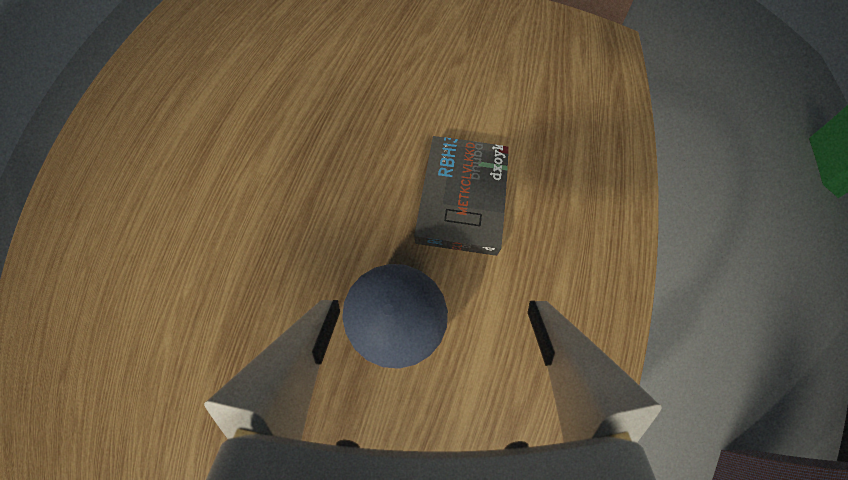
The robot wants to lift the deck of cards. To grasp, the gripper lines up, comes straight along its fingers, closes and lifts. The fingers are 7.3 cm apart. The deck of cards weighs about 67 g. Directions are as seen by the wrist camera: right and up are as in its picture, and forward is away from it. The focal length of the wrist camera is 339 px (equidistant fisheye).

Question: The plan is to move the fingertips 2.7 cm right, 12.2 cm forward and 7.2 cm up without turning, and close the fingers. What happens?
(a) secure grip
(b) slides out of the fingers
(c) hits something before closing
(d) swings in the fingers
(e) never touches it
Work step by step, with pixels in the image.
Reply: Open fingertips: (415, 177) and (513, 178)
Their height above the table: 1.3 cm
Way in: clear.
The fingers overlap it by 0.8 cm from their tips.
Width at the pads: 6.1 cm
Once gripped, the pads press on it about 10° from head-on.
Weight: about 67 g
Center of mass: (464, 192)
The pads can hold that.
Answer: a
